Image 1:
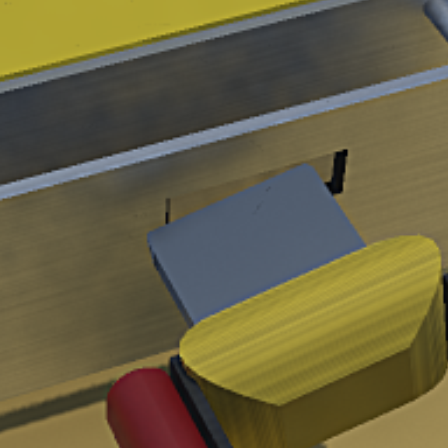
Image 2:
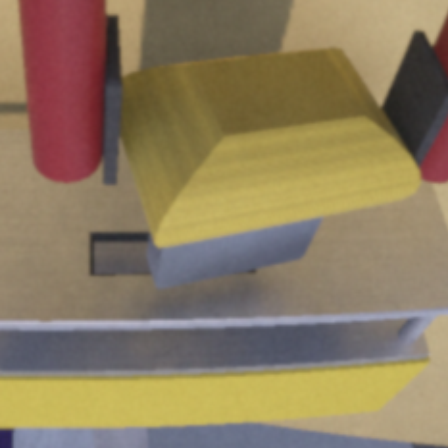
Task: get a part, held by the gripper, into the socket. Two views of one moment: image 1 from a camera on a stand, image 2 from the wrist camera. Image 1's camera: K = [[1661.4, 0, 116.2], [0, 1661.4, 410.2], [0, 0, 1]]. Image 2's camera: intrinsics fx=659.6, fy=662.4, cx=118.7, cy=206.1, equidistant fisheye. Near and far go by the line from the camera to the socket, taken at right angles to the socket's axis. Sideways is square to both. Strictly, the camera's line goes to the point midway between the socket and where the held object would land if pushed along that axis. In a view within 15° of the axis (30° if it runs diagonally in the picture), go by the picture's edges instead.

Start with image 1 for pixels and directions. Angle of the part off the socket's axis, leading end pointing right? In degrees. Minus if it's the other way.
-0.1

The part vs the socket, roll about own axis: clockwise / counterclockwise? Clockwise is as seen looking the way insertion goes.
Counterclockwise

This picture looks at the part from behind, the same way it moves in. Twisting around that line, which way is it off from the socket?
Counterclockwise.

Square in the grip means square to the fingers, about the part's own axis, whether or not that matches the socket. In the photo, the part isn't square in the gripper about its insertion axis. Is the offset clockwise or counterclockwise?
Counterclockwise

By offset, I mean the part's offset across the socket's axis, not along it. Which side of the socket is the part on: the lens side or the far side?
the lens side

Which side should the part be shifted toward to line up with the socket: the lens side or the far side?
the far side
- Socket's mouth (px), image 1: x=256, y=195
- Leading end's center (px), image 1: x=229, y=210
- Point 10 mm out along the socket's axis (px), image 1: x=280, y=233
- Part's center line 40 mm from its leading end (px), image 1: x=332, y=377
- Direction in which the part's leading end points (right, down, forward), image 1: [-0.36, -0.72, 0.59]
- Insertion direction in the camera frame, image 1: [-0.36, -0.72, 0.59]
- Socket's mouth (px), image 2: x=172, y=252
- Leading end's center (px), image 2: x=226, y=260
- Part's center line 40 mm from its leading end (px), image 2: x=270, y=116
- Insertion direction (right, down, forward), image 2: [-0.04, 0.59, 0.81]
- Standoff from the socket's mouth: 8 mm
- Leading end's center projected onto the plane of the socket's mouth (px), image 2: x=219, y=281
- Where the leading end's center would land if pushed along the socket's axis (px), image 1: x=210, y=180
